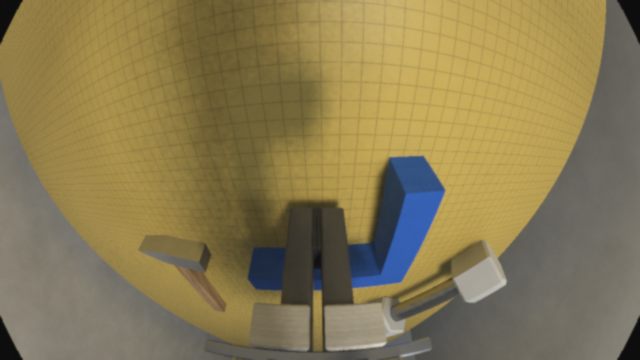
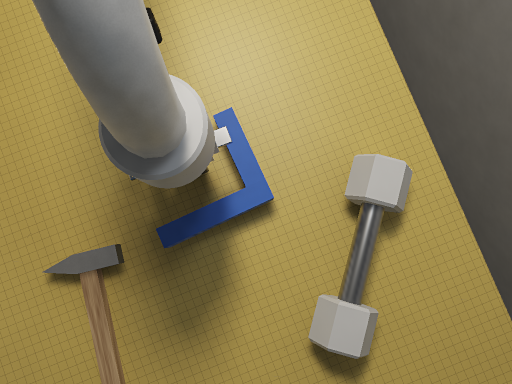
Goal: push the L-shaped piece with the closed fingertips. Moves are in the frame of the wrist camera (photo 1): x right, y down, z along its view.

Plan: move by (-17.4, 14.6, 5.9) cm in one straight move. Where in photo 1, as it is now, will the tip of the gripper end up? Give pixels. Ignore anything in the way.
(179, 317)

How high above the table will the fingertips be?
5.6 cm

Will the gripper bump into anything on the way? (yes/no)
yes

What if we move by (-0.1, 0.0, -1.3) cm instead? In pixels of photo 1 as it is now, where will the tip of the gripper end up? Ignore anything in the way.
(315, 224)

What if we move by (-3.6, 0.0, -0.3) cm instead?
(259, 219)

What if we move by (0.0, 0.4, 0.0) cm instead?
(317, 226)

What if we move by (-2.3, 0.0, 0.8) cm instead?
(282, 217)
